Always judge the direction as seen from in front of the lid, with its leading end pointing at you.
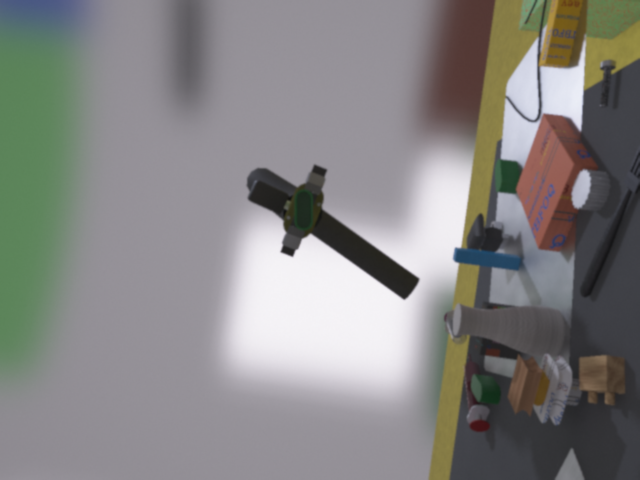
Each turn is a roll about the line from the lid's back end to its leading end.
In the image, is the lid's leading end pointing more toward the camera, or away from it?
toward
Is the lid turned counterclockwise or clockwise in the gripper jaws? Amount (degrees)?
counterclockwise, 21.2°
